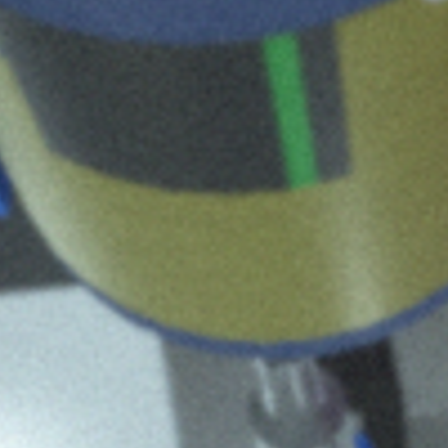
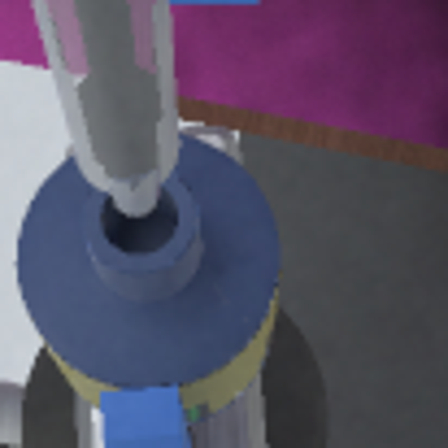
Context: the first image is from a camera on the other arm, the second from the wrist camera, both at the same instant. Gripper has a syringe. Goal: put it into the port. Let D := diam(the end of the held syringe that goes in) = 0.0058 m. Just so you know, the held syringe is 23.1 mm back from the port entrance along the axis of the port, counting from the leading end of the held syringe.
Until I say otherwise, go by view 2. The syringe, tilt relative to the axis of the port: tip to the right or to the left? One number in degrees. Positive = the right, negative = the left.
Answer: -1
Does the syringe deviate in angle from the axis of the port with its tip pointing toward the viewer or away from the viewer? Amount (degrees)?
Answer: 0°
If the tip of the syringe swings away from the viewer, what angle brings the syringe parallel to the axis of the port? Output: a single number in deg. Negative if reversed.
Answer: 0
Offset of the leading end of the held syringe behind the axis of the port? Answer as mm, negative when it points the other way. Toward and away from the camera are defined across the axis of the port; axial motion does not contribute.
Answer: -4
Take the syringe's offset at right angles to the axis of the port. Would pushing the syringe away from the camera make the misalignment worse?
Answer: No
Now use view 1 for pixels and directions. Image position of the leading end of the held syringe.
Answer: [281, 346]
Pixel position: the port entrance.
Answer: [305, 240]
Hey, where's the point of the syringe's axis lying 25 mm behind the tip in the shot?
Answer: [304, 433]
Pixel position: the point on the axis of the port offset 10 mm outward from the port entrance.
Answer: [315, 294]
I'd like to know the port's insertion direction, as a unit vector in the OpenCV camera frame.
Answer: [0.00, -0.38, -0.93]
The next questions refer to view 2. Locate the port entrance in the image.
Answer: [139, 217]
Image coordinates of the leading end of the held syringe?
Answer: [135, 195]
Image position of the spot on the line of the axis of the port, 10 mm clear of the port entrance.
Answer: [134, 193]
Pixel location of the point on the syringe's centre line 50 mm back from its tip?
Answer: [102, 4]
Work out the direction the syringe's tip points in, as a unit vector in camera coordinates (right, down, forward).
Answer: [-0.01, 0.34, 0.94]
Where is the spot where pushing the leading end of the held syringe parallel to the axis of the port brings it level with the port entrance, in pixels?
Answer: [148, 250]
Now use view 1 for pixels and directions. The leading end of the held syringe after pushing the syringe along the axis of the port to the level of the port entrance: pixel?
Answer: [252, 231]
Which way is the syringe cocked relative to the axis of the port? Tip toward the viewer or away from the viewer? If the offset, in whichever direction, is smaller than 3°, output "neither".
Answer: neither
